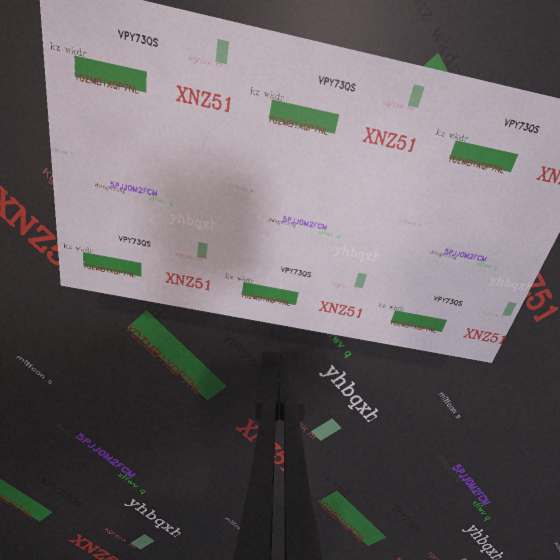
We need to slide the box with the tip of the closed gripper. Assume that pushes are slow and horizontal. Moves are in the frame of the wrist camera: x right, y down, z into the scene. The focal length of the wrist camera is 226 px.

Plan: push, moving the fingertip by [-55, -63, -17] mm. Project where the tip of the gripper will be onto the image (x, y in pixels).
[146, 219]

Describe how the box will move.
It slides, and turns clockwise by about 20° (seen from above).
